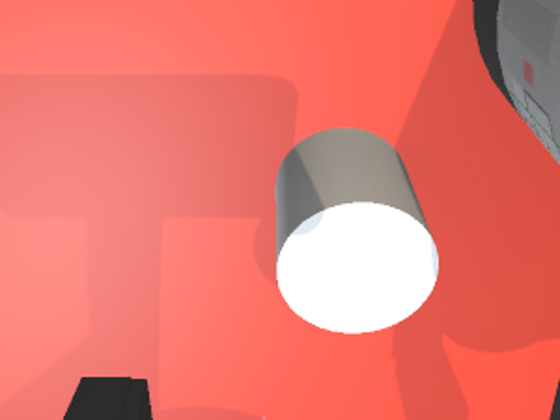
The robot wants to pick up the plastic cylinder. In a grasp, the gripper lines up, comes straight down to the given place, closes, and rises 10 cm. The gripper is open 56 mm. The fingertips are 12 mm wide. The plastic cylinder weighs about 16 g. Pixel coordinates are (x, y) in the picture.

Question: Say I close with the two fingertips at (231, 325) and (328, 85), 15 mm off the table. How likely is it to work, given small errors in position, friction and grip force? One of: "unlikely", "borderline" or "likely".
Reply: borderline
